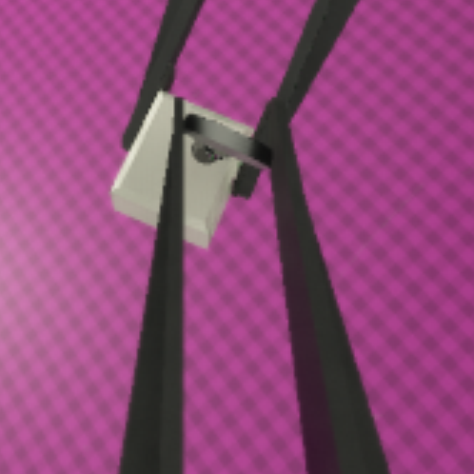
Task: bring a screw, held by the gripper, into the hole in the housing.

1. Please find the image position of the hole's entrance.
[206, 149]
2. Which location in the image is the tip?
[217, 147]
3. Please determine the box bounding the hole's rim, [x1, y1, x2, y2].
[191, 135, 221, 164]
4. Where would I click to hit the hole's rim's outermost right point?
[221, 150]
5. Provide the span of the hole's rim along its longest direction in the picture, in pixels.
30
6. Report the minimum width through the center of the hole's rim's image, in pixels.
29
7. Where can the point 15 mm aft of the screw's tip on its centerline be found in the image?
[225, 142]
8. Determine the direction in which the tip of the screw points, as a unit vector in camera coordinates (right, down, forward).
[-0.09, 0.14, 0.99]
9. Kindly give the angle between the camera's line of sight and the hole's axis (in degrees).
20
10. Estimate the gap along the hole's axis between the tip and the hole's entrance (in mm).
3.4
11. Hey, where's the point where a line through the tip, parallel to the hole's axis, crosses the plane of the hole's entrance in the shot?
[216, 152]
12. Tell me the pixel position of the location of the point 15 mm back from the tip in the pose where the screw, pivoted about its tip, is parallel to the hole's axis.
[219, 122]
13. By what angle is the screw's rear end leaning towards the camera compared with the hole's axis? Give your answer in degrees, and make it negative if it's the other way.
16
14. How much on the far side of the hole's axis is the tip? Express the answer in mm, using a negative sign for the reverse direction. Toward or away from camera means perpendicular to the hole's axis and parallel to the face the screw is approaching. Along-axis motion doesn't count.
-0.4
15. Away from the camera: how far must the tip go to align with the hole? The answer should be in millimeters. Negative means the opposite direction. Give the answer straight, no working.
0.4
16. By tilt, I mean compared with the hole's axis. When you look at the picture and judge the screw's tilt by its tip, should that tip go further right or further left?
The tip should go further right.
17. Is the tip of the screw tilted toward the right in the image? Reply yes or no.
no
